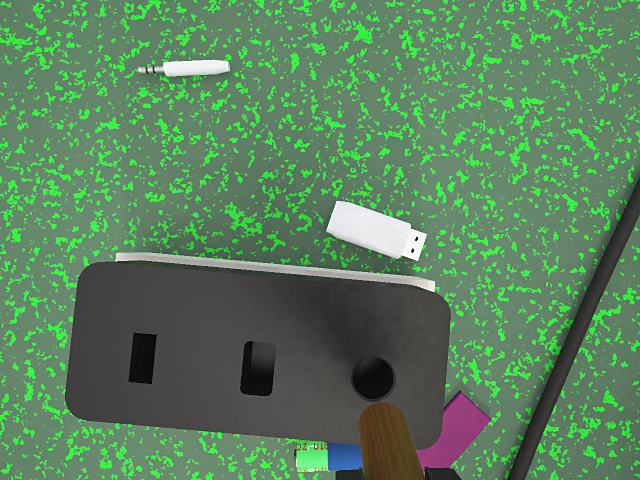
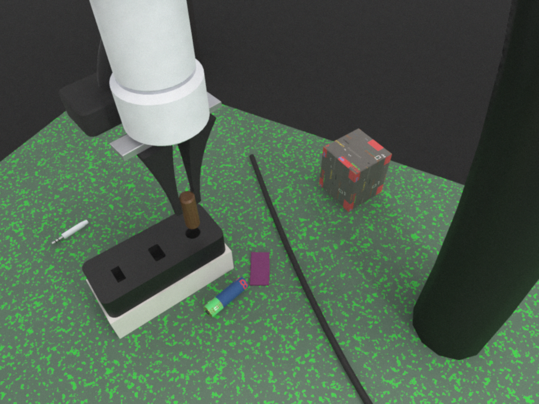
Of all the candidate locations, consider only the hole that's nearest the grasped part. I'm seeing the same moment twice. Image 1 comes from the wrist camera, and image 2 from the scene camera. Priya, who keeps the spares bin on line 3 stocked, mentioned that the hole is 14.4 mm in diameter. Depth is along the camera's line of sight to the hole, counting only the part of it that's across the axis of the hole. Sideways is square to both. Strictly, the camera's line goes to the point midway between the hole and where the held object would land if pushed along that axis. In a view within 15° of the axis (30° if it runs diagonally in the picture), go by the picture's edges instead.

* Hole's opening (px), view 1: (373, 378)
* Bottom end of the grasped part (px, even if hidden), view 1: (381, 422)
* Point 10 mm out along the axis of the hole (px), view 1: (377, 389)
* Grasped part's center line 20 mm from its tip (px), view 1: (391, 466)
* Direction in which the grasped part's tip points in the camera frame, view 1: [0.04, -0.07, 1.00]
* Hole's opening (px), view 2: (192, 232)
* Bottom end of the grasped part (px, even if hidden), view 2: (192, 223)
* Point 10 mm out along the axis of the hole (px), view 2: (191, 226)
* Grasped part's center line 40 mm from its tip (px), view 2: (187, 200)
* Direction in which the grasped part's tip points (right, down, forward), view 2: [-0.02, 0.55, 0.83]
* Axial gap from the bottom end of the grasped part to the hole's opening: 20.4 mm
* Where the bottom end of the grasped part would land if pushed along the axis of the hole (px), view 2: (195, 236)
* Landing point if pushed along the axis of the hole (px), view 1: (372, 396)

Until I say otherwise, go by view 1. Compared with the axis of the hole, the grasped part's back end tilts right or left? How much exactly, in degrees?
Left, 5 degrees

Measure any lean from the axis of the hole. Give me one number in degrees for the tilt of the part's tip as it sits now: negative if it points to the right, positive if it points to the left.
-5°

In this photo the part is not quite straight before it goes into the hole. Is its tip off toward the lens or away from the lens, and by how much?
Toward the lens, 4°

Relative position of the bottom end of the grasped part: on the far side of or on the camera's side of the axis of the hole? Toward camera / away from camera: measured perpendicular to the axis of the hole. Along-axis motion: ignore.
Far side

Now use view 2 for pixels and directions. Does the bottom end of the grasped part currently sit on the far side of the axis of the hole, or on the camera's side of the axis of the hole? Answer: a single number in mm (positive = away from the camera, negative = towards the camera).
-5.7

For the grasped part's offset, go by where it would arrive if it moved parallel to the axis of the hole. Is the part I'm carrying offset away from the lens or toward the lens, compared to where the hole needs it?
It's offset toward the lens.
